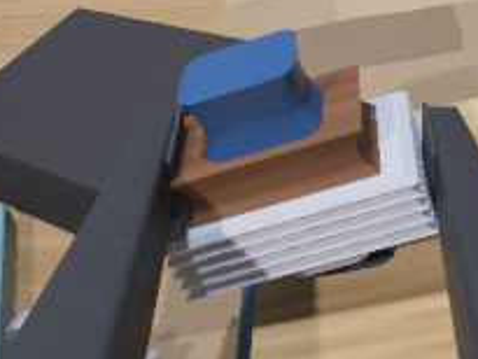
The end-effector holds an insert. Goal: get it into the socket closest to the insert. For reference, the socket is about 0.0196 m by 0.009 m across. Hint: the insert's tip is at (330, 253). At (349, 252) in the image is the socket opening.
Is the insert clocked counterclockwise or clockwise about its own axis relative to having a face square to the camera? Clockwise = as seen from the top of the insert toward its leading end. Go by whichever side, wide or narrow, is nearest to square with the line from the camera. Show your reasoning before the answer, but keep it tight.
Across its leading end, its midline runs from (288, 265) to (372, 242)
Square to the camera, that would run from (290, 276) to (369, 231)
So it's rolled about 20° clockwise
Answer: clockwise
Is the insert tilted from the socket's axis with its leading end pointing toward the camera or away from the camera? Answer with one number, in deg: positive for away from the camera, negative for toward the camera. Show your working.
Leading end at (330, 253)
30 mm back along its center line: (273, 139)
If it were straight, that would be at (290, 139)
The difference has a component of 6.4 px away from the camera
At about 3.56 px/mm, that's 6.4 / 3.56 = 1.8 mm
Its top leans asin(1.8 / 30) = 3° that way, so its leading end points toward the camera
Answer: -3
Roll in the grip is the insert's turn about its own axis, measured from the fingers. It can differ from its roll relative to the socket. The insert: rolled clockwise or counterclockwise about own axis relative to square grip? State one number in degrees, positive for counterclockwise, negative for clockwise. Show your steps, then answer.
Across its leading end, its midline runs from (288, 265) to (372, 242)
Square in the fingers, that would run from (288, 265) to (372, 241)
So it's rolled about 0°
Answer: 0
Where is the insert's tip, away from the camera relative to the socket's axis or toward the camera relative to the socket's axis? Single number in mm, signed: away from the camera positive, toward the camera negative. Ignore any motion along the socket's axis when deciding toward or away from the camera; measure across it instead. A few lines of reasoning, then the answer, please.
Leading end at (330, 253), socket at (349, 252)
Gap along the axis ≈ 2.9 mm
Pushed straight in, it lands at (333, 264)
Its miss has a component of 4.7 px toward the camera
Scale that way ≈ 3.97 px/mm
Offset = 4.7 / 3.97 = 1.2 mm
Answer: -1.2
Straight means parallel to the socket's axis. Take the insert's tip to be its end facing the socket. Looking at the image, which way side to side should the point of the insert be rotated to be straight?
Left
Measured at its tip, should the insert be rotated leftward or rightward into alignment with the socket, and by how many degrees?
Leftward, 5°
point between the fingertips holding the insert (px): (303, 133)
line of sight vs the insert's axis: 47 degrees
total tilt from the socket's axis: 6 degrees
